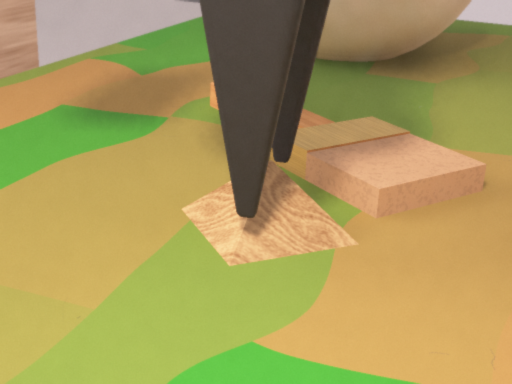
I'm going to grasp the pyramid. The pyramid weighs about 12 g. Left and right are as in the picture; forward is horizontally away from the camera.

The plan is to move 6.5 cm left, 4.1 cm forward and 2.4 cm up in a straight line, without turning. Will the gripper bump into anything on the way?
No
